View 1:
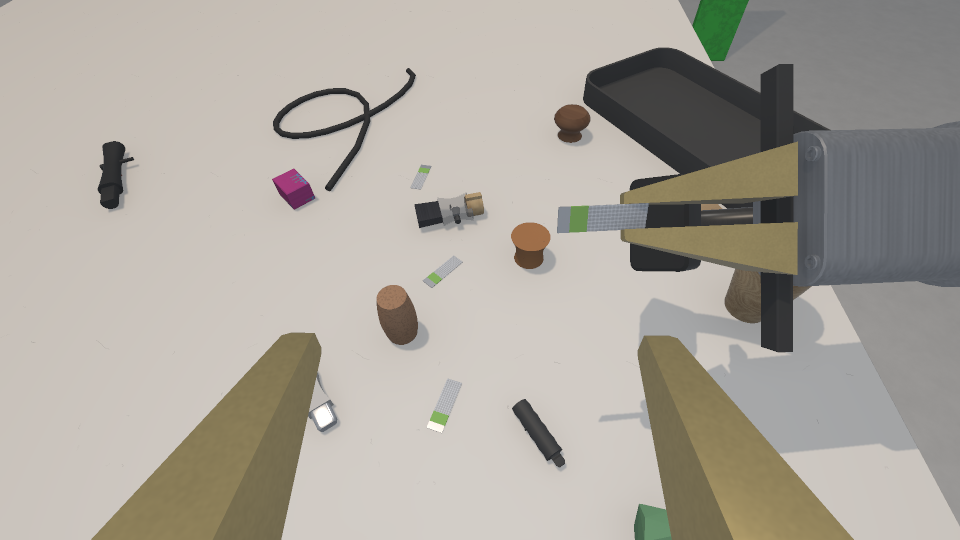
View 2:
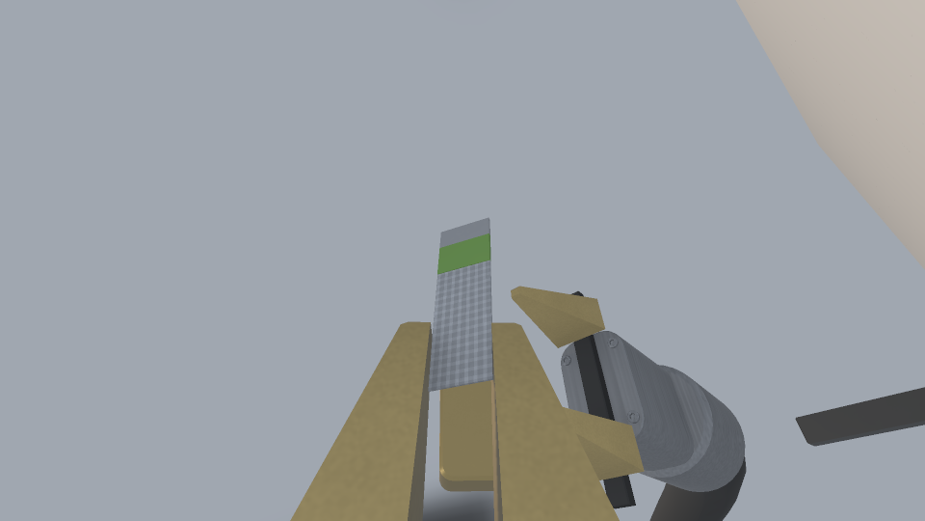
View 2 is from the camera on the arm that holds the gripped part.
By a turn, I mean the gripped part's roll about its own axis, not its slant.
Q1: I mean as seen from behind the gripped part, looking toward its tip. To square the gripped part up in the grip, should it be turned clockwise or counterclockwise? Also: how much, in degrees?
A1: 23° clockwise
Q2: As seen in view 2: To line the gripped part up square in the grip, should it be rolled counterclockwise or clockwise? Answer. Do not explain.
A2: clockwise
